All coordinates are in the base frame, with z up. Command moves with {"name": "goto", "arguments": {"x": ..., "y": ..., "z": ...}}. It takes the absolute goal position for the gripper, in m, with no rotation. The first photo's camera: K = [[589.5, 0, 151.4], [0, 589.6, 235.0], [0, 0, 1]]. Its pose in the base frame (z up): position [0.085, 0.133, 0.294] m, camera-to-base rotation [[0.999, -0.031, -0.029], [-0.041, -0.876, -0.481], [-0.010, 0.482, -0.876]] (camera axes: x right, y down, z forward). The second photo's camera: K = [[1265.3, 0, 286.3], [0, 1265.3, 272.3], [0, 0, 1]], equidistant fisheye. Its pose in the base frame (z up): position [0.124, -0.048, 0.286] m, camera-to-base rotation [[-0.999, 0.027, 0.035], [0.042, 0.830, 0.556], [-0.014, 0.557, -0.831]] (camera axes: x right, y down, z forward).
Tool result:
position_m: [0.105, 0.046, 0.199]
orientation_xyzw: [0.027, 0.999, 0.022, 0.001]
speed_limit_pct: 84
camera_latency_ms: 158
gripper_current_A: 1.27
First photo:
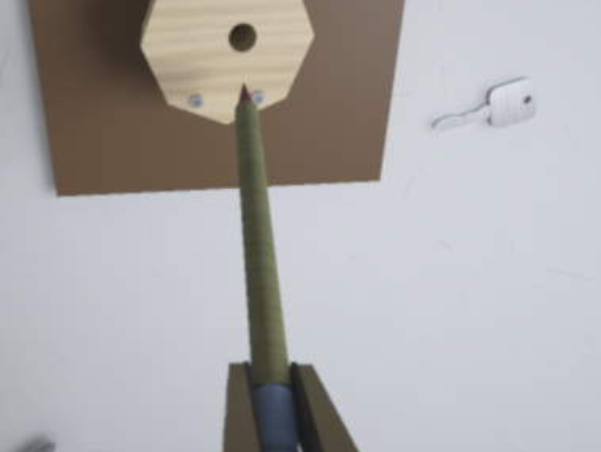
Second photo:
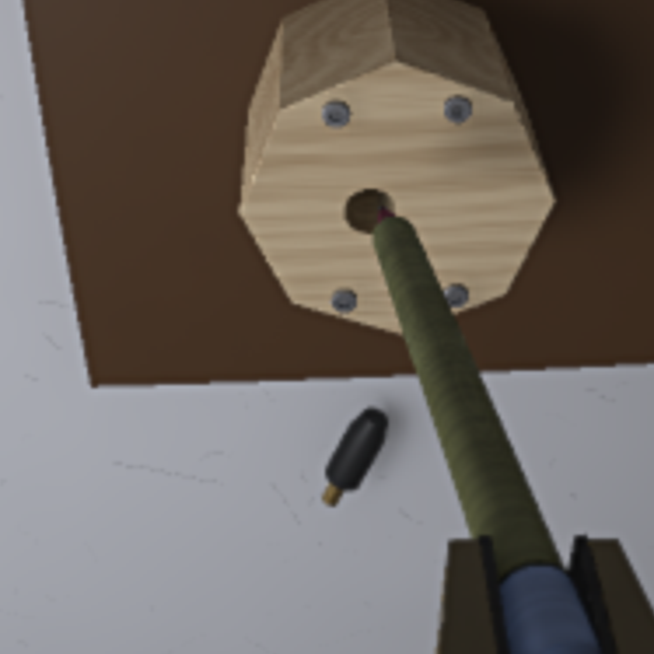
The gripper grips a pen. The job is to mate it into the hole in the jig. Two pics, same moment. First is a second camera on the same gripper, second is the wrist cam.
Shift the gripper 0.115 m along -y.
{"name": "goto", "arguments": {"x": 0.105, "y": -0.069, "z": 0.199}}

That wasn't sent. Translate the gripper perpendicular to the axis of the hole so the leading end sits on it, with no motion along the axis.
{"name": "goto", "arguments": {"x": 0.107, "y": 0.059, "z": 0.199}}
